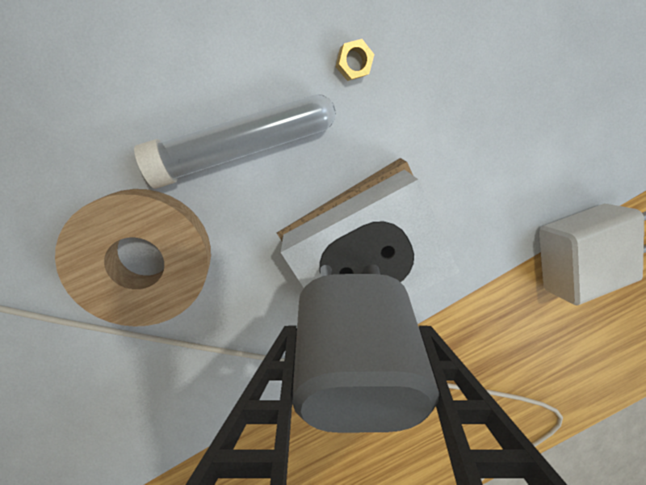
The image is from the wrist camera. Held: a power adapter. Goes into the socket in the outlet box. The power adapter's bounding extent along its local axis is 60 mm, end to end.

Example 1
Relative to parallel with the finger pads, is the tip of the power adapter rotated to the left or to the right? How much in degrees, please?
1° left
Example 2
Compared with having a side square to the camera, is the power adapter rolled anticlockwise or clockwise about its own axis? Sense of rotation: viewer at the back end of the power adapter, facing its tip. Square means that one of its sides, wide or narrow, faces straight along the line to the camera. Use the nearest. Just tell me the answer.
clockwise
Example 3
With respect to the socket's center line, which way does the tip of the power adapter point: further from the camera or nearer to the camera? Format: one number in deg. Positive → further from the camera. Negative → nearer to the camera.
-11
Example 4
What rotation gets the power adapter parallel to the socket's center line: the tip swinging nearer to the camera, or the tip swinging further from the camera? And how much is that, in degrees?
11° further
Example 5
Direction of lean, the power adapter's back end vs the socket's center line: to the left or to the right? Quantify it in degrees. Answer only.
6° left
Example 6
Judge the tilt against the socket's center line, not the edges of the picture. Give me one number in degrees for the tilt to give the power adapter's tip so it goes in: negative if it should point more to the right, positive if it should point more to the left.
+6°
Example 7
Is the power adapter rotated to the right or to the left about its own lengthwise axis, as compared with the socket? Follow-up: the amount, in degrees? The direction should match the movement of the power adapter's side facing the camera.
28° right
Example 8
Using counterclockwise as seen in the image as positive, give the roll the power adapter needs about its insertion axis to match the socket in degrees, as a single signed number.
28
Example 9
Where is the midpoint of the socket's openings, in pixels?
(366, 263)
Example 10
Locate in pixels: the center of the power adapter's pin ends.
(349, 268)
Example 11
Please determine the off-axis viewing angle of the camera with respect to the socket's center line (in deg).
27
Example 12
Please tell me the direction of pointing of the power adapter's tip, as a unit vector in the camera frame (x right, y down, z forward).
[-0.01, -0.55, 0.83]
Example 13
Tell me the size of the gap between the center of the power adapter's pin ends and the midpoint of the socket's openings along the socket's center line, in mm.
2.6
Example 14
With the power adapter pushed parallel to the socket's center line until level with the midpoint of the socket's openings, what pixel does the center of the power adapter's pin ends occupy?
(348, 265)
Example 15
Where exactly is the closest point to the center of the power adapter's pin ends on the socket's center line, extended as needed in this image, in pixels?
(367, 265)
